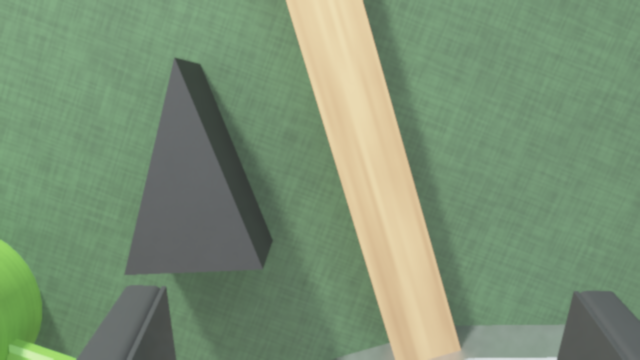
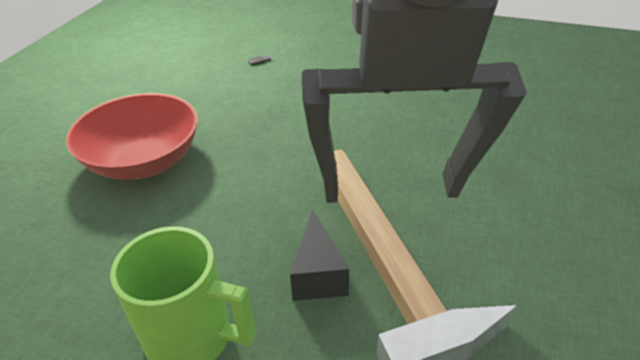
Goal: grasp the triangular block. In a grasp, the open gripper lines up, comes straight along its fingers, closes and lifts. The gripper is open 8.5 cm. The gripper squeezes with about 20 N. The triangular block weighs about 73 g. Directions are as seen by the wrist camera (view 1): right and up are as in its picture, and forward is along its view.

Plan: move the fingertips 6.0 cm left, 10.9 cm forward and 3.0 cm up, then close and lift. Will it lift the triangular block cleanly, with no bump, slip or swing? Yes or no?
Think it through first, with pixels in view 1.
Open fingertips: [102, 184] and [301, 186]
Their height above the table: 0.8 cm
Way in: clear.
The fingers overlap it by 3.6 cm from their tips.
Width at the pads: 4.4 cm
Once gripped, the pads press on it about 20° from head-on.
Weight: about 73 g
Center of mass: [199, 193]
The pads can hold that.
Answer: Yes
